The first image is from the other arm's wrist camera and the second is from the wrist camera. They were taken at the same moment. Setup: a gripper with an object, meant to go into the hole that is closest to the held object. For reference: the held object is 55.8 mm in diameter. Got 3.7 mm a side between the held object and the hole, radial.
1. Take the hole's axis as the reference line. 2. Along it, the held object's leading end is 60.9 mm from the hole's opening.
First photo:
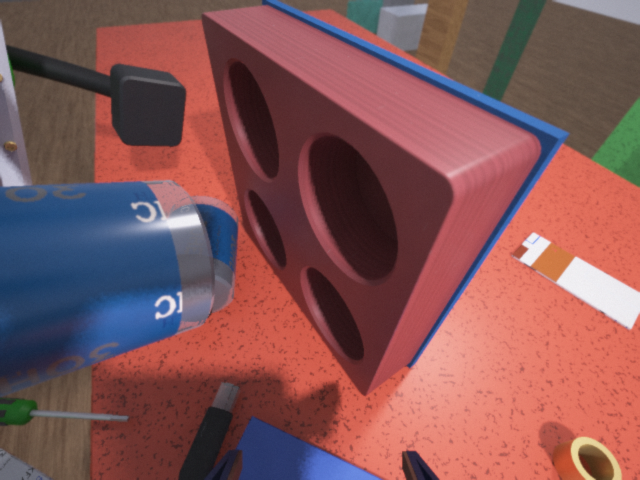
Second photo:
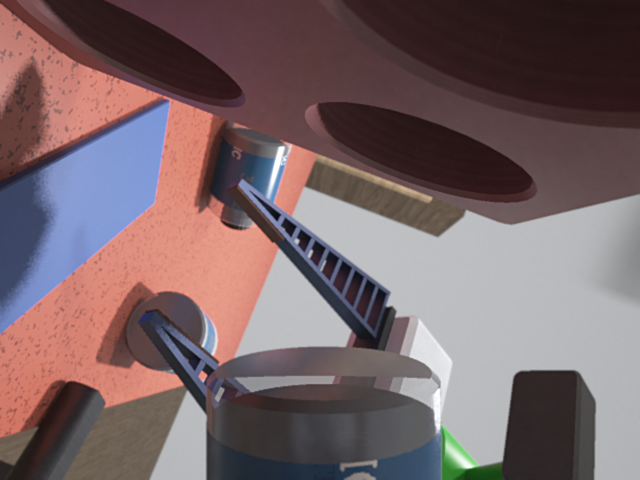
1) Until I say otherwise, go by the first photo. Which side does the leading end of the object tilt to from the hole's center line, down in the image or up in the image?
Down
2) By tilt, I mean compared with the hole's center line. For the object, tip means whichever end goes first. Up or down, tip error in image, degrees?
Down 11°
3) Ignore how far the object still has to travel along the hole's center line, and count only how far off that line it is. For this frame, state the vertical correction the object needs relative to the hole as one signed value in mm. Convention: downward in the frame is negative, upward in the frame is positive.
-10.2 mm
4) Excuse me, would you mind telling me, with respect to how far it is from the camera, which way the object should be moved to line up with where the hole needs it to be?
Nearer the camera
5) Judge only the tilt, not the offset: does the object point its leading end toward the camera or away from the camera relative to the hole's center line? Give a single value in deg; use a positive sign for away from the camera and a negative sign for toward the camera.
18
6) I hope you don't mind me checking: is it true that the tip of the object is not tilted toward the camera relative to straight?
Yes
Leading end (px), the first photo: (183, 254)
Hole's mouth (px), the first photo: (340, 214)
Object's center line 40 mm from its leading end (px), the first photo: (48, 280)
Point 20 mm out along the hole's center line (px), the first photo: (299, 232)
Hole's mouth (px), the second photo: (415, 158)
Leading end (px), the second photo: (323, 367)
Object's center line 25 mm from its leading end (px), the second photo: (323, 470)
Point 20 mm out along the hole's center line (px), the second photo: (390, 224)
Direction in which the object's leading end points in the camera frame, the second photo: [0.00, -1.00, 0.00]
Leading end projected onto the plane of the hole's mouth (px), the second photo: (411, 136)
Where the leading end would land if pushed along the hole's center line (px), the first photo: (316, 198)
